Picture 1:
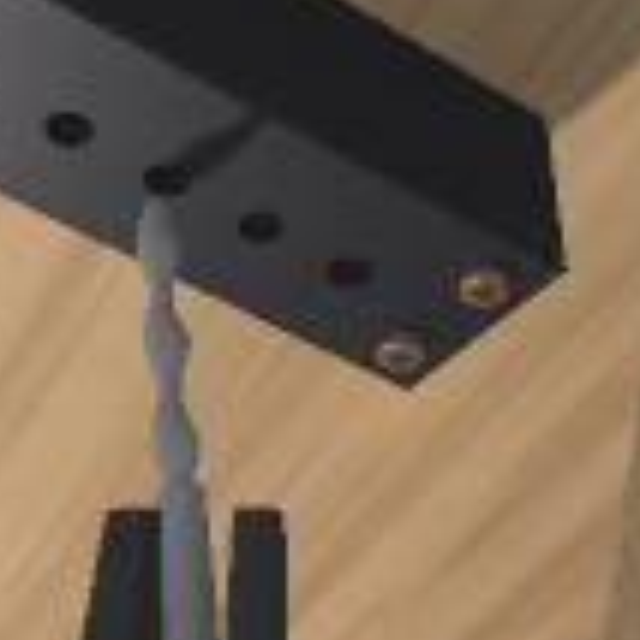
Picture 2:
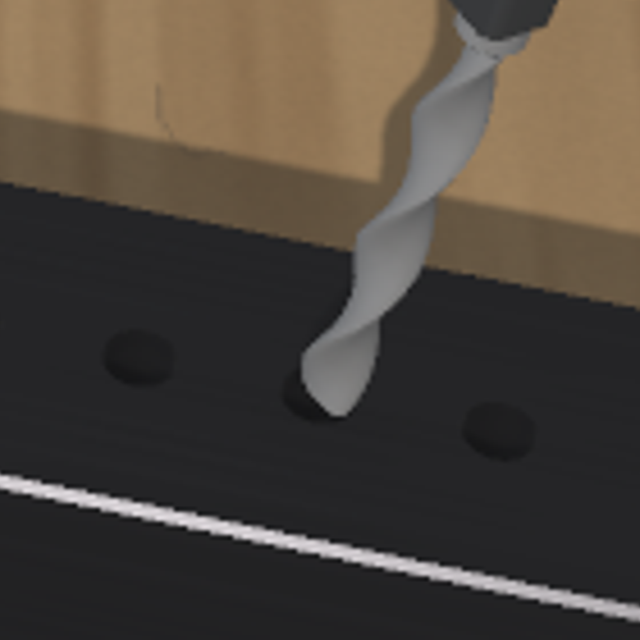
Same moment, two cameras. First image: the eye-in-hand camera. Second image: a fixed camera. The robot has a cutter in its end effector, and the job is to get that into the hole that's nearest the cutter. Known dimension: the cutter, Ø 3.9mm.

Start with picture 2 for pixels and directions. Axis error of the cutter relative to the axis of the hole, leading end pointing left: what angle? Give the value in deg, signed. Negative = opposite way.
+8

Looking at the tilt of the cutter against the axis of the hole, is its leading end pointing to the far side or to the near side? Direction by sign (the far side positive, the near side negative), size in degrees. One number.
-3

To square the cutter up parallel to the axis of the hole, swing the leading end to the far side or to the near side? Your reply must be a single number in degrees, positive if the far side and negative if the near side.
+3

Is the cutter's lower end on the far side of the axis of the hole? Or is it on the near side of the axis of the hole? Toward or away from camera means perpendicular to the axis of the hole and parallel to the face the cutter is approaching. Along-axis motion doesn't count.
near side
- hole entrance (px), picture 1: (167, 179)
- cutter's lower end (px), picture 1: (155, 211)
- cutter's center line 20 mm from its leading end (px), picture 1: (172, 403)
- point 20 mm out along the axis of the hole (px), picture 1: (149, 362)
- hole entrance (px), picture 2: (318, 394)
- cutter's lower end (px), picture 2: (324, 391)
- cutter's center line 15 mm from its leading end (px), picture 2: (409, 207)
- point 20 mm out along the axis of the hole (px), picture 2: (378, 145)
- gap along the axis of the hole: 2.3 mm
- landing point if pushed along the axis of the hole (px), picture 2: (318, 418)
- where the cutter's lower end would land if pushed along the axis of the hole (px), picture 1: (157, 192)
